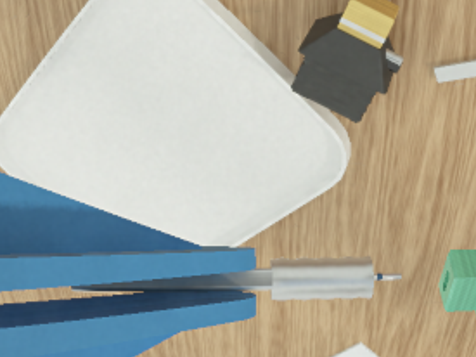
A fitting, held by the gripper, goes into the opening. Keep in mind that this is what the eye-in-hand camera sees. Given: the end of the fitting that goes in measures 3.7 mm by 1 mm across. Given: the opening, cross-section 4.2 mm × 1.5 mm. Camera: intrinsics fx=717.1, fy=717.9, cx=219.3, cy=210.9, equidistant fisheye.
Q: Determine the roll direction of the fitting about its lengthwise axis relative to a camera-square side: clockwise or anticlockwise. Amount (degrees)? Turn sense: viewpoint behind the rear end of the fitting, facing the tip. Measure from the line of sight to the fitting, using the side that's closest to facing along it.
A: Can't tell exactly from this view: somewhere between 5° clockwise and 27° anticlockwise. I'd look again from closer, or from another side.
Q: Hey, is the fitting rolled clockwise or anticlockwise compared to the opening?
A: Clockwise
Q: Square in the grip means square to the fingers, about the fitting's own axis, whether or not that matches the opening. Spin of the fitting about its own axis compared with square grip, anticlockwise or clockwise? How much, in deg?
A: Unclear from this view: probably between 6° clockwise and 27° anticlockwise. I'd look again from closer, or from another side.
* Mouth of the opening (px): [446, 281]
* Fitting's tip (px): [399, 276]
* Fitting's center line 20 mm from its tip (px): [263, 279]
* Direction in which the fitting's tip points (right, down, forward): [1.00, -0.02, -0.02]
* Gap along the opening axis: 7.6 mm
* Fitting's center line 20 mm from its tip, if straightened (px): [263, 279]
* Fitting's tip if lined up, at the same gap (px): [397, 283]
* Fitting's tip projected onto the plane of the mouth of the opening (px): [448, 274]
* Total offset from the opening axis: 1.6 mm
